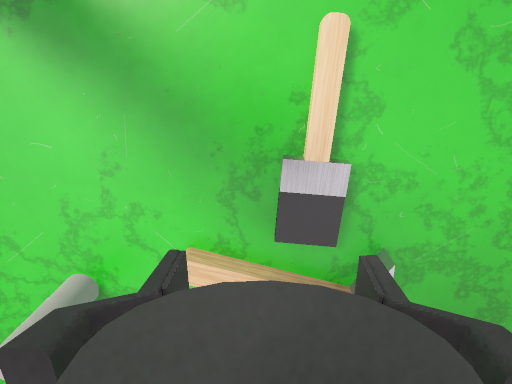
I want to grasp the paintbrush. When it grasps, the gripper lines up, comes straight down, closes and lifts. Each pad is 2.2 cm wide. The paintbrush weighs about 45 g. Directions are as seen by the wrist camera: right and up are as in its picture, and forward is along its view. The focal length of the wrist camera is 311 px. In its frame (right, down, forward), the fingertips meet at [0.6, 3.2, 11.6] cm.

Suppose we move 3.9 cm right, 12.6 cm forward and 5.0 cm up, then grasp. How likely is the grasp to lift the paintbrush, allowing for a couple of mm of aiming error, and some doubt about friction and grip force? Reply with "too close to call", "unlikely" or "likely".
likely
